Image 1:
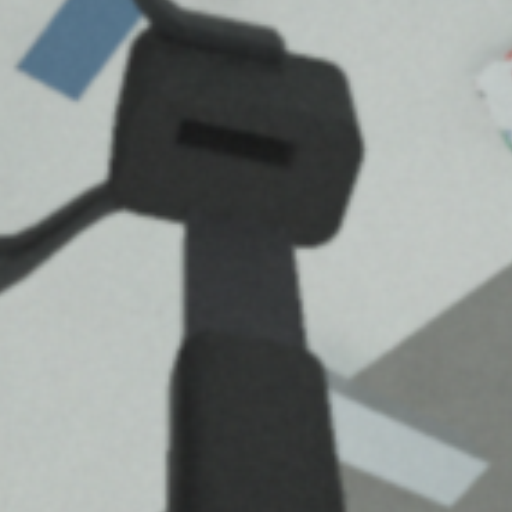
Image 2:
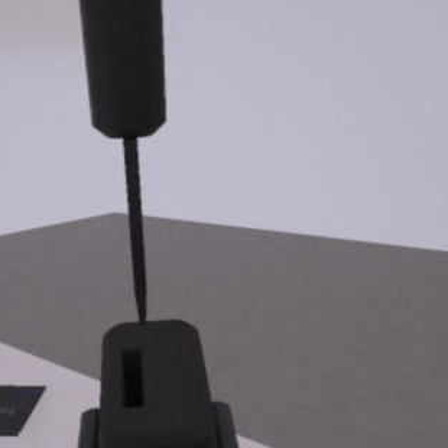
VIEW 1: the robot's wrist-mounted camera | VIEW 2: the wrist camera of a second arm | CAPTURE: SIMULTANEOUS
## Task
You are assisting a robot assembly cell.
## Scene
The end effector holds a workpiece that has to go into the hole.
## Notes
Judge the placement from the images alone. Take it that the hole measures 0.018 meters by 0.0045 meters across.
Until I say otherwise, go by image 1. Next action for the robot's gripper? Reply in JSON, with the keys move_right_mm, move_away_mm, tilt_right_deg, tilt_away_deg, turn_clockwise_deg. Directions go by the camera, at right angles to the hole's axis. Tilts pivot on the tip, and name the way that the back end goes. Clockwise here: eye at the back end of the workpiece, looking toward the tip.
{"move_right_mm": 0.3, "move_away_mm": -3.1, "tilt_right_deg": 0, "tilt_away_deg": 0, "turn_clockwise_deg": 0}
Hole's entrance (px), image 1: (234, 144)
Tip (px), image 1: (237, 222)
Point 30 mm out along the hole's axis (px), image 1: (240, 240)
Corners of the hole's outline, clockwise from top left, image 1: (181, 120), (294, 144), (286, 169), (175, 145)
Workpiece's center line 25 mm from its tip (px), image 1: (243, 314)
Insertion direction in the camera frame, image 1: [-0.03, -0.46, 0.89]
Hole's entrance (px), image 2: (132, 375)
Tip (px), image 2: (141, 302)
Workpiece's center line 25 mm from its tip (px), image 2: (134, 191)
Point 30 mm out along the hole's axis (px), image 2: (123, 259)
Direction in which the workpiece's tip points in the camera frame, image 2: [0.04, 0.86, 0.51]
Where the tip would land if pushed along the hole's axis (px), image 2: (145, 372)
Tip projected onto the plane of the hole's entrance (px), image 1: (234, 162)
